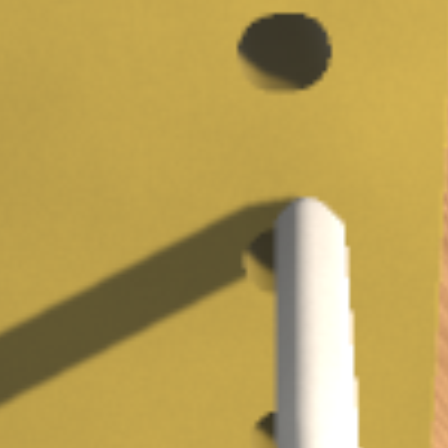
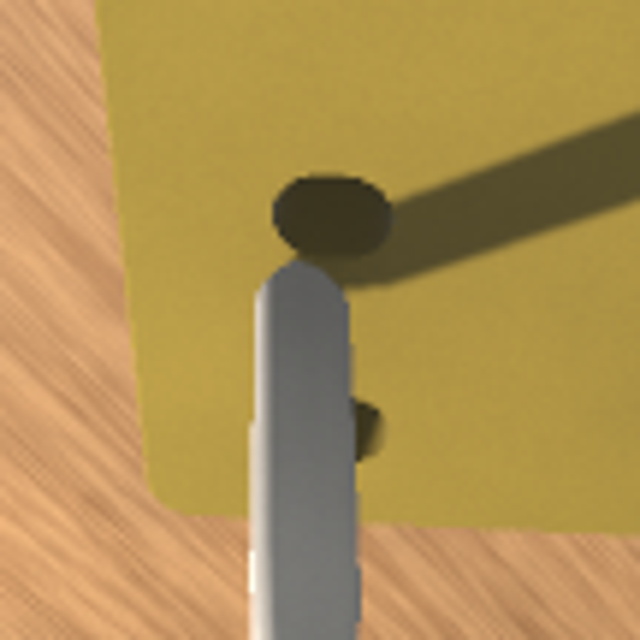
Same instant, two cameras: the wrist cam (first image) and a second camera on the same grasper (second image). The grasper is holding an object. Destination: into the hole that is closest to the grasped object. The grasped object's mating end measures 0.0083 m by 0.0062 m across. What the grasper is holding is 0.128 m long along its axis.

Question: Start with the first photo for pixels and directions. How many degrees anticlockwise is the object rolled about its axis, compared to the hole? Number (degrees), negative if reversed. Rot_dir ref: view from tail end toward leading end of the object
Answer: -25
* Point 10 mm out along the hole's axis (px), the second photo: (323,292)

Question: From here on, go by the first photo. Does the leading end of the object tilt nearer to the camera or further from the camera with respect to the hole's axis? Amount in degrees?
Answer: 8 deg nearer

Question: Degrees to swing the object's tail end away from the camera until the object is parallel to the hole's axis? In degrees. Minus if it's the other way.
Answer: -8
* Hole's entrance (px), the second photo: (332,217)

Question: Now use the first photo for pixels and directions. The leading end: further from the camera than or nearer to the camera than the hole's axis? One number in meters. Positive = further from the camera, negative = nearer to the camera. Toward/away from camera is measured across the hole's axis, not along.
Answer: -0.0054

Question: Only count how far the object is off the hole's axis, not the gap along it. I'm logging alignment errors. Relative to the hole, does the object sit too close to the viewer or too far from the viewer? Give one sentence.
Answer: It sits too close to the viewer.
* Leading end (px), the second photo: (302,283)

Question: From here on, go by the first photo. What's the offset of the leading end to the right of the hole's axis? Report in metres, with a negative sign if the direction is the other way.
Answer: 0.0040

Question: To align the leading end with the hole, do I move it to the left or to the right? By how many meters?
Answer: 0.0040 m left
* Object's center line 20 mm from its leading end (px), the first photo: (313,309)
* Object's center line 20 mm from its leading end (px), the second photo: (304,409)
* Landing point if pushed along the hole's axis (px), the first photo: (308,209)
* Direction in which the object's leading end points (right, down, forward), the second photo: [0.00, -0.71, 0.70]

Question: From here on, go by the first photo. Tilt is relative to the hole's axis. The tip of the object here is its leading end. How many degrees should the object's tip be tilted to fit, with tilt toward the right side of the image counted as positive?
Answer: -7°

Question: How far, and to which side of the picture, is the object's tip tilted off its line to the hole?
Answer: 7° to the right
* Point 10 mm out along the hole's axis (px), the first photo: (295,295)
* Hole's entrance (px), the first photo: (287,261)
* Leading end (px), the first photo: (309,213)
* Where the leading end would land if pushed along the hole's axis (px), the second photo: (303,275)

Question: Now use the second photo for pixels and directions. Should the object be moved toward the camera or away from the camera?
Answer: toward the camera

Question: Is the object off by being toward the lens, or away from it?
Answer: Away from the lens, 6.5 mm.
